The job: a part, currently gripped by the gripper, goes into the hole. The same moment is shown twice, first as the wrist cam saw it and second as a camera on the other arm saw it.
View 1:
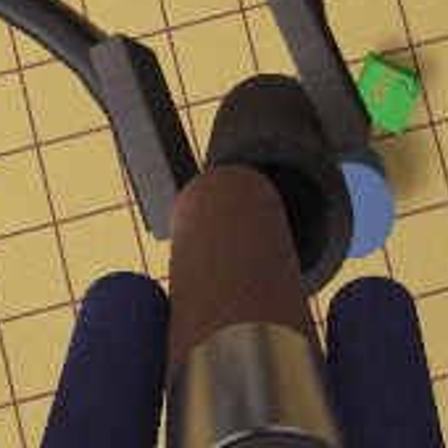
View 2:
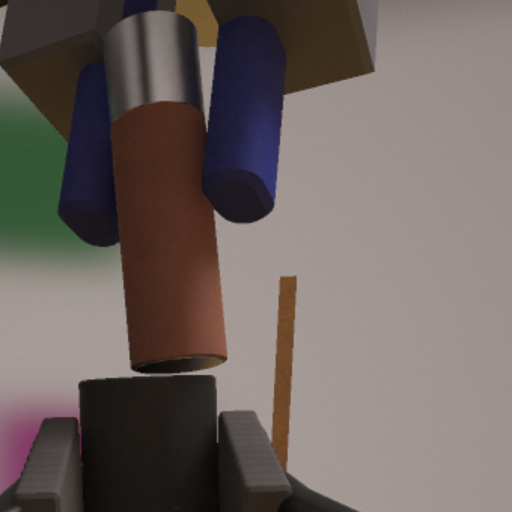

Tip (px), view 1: (227, 220)
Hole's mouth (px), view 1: (272, 223)
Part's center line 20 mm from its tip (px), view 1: (237, 304)
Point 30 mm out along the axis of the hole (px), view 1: (275, 336)
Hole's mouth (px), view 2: (146, 378)
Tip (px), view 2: (179, 366)
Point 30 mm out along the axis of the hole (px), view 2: (139, 177)
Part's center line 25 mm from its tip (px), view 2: (164, 201)
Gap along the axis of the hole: 1 mm
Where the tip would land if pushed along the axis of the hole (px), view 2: (179, 376)
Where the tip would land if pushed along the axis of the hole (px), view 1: (227, 216)
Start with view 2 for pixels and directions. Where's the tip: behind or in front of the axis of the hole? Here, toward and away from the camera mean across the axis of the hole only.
In front
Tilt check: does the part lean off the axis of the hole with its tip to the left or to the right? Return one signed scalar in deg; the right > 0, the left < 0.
3
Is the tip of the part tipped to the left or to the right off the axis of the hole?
Right
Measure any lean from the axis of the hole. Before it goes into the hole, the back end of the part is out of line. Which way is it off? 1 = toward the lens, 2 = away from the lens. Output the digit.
2
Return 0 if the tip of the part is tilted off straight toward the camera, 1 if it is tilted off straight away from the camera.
0
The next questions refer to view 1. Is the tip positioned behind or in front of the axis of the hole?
In front
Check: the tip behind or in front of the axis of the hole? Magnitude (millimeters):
In front, 1 mm
